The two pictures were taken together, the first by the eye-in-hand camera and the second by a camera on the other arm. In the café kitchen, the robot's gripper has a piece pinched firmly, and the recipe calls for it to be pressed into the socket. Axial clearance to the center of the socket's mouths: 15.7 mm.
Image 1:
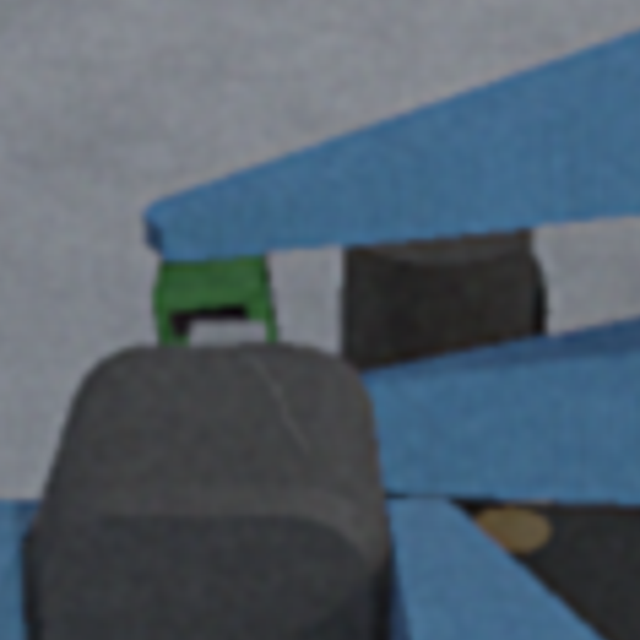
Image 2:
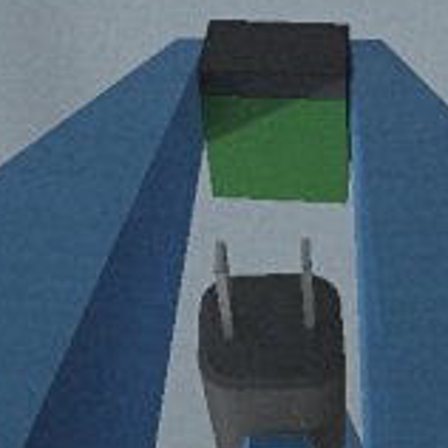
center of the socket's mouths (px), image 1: (218, 383)
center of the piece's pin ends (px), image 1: (230, 399)
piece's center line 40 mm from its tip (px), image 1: (213, 590)
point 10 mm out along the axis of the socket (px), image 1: (214, 418)
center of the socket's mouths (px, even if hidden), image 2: (283, 175)
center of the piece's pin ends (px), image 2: (262, 254)
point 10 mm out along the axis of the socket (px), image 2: (287, 220)
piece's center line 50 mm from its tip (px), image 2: (280, 417)
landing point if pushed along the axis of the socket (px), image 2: (255, 185)
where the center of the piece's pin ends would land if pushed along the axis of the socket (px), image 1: (235, 344)
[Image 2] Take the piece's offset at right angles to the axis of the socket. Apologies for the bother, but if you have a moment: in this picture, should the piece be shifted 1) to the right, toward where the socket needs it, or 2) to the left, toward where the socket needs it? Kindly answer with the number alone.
1
